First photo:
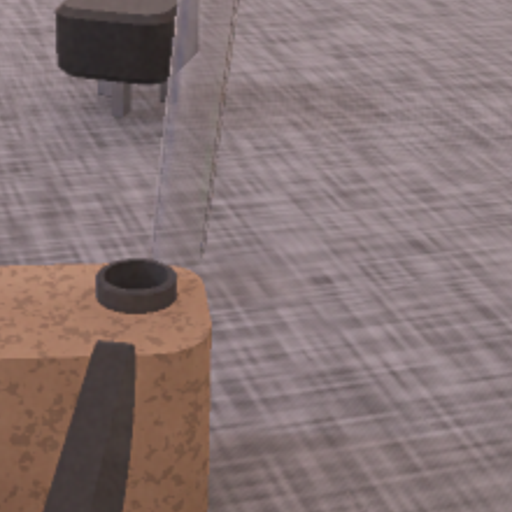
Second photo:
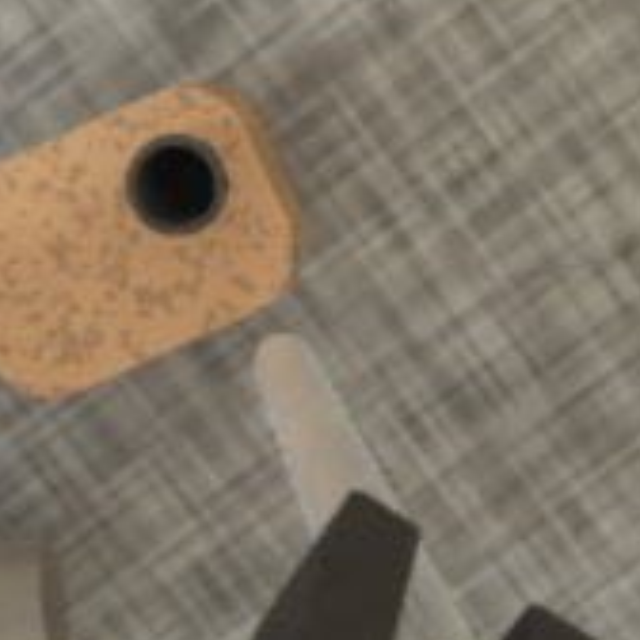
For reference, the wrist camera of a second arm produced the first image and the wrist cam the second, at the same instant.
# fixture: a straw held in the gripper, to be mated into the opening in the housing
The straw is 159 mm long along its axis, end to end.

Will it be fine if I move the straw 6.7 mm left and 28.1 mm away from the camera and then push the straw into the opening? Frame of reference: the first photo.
Not yet. Swing the straw's rear end 6° left and 3° away from the camera, pivoting on its leading end. Then make that move, and guide it straight in.
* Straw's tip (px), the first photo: [176, 253]
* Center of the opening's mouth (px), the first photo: [136, 274]
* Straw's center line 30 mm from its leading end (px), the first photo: [199, 75]
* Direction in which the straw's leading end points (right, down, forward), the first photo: [-0.12, 0.89, 0.43]
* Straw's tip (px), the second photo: [283, 363]
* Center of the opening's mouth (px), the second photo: [175, 186]
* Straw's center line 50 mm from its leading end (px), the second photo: [311, 425]
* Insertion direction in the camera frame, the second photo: [-0.03, -0.21, 0.98]
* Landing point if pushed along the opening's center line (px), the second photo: [289, 346]
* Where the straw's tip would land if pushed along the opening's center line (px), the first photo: [176, 351]
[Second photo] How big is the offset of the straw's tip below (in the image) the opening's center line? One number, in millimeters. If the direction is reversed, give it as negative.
23.8
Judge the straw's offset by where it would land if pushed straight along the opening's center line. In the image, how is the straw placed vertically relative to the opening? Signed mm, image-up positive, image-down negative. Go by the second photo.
-23.8 mm
